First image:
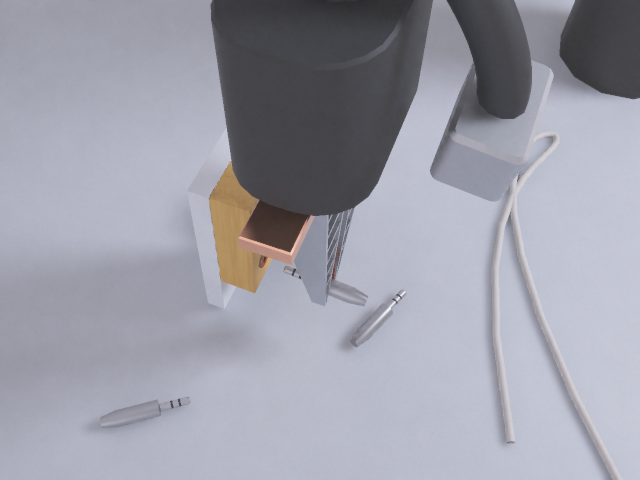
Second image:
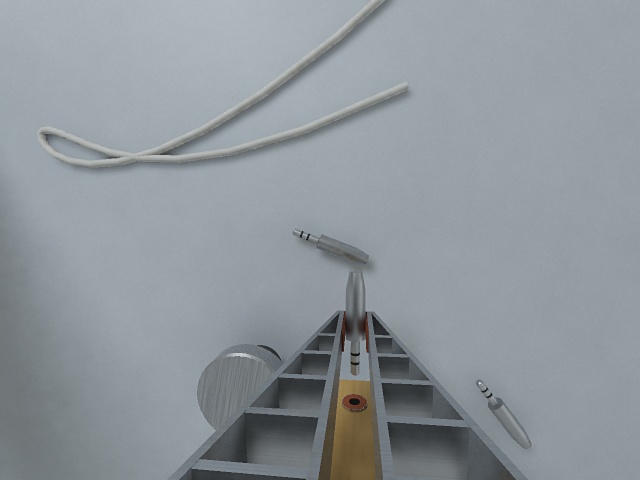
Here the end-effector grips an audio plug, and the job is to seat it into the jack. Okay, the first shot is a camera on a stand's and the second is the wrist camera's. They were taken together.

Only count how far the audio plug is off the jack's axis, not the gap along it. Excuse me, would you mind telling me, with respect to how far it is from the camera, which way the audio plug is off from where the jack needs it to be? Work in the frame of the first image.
Too far from the camera

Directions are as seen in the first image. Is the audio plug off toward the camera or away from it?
away

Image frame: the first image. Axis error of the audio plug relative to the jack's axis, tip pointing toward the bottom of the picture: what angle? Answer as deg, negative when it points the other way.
-2

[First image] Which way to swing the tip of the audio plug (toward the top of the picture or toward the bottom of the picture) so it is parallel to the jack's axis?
down

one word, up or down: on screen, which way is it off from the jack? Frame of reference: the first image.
down

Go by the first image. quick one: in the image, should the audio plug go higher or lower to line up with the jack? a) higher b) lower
a

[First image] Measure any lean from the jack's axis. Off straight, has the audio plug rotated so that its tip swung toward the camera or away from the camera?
Toward the camera

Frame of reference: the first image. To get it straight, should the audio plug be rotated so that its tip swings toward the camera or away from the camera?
Away from the camera

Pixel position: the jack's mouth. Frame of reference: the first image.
(265, 258)

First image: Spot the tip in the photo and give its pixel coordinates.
(284, 268)

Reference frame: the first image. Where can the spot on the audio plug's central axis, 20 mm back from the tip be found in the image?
(325, 284)

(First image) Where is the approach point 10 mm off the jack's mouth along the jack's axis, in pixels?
(285, 265)

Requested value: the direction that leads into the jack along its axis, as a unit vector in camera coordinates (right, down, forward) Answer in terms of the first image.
[-0.93, -0.32, 0.16]

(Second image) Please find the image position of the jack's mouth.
(354, 401)

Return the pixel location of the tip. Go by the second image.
(355, 373)

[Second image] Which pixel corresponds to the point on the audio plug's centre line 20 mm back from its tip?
(355, 322)

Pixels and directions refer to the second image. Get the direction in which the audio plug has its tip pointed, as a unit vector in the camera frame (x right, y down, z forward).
[0.00, 1.00, 0.03]

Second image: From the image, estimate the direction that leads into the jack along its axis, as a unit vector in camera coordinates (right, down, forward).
[0.01, 1.00, 0.10]

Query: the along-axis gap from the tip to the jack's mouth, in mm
10

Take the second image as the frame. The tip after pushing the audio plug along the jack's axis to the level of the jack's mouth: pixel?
(355, 397)

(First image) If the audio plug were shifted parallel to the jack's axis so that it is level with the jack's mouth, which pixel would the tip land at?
(265, 261)
